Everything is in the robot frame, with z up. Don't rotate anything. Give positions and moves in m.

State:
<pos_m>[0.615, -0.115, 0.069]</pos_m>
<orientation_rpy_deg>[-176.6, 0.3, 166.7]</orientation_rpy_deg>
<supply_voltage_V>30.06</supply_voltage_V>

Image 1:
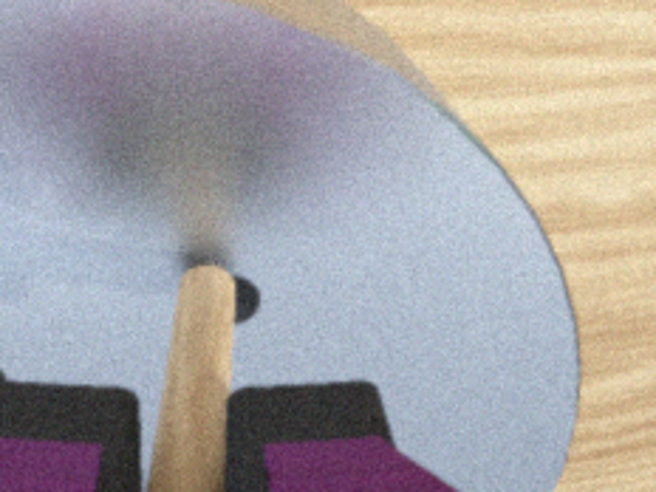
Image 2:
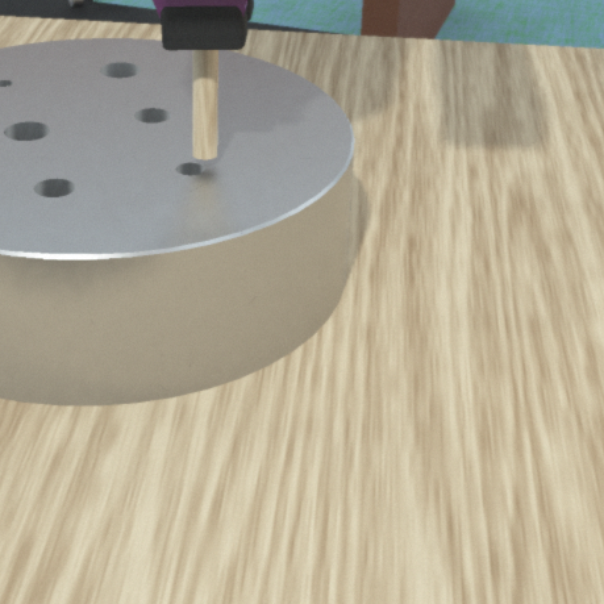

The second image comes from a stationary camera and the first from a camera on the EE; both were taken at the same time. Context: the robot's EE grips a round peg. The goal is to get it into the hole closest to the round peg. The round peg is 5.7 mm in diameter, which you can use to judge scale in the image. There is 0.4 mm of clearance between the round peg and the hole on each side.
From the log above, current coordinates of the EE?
[0.615, -0.115, 0.069]

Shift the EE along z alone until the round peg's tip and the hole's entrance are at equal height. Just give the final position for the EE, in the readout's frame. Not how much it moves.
[0.615, -0.115, 0.066]

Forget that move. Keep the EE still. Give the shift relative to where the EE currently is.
[0.000, 0.000, 0.000]
